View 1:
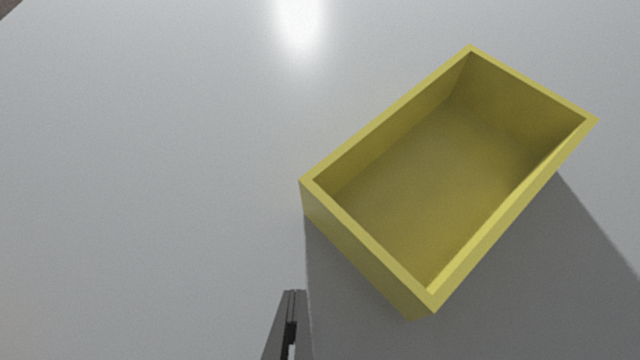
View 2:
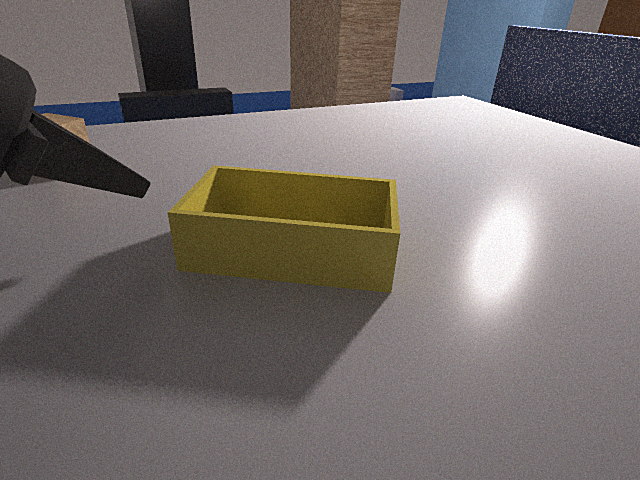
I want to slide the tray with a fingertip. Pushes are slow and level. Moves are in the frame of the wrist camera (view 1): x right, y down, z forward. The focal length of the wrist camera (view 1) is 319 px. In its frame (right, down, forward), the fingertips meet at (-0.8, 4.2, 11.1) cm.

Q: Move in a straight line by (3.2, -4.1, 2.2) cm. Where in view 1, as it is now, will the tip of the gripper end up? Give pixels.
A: (376, 180)

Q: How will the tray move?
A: It slides, and turns clockwise by about 10° (seen from above).
